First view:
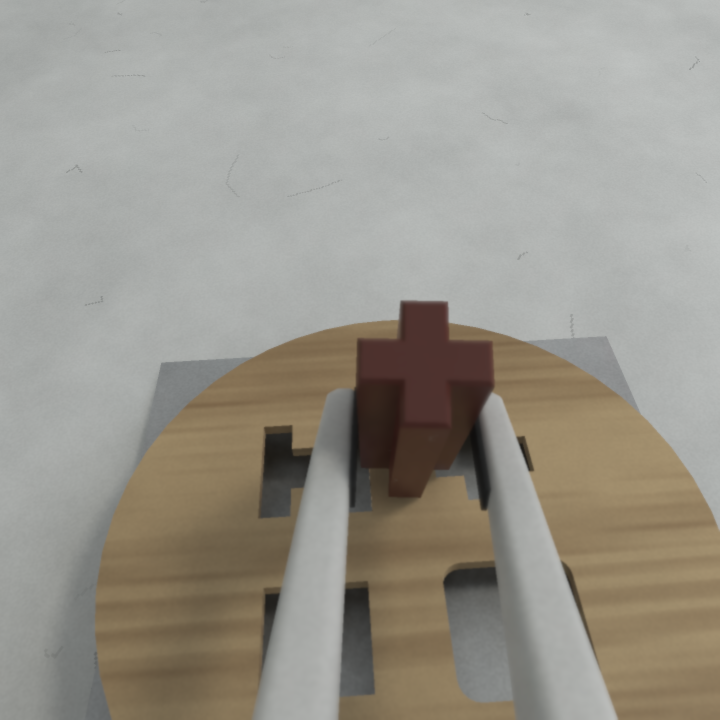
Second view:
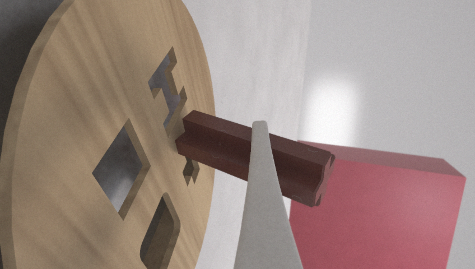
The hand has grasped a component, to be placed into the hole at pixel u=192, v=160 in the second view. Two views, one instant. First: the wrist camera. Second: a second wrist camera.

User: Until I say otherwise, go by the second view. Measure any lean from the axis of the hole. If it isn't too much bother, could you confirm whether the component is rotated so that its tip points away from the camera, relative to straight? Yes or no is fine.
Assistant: Yes
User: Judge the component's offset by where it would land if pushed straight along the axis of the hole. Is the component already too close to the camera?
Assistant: Yes
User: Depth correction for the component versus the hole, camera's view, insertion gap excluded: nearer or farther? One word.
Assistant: farther
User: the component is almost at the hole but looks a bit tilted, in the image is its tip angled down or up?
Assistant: its tip is angled up.
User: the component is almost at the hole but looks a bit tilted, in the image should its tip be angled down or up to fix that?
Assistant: its tip should be angled down.
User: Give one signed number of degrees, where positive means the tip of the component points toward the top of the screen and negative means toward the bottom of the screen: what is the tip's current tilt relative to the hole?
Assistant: 15
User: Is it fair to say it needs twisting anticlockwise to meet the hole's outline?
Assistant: Yes
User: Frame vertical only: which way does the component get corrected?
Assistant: Toward the bottom
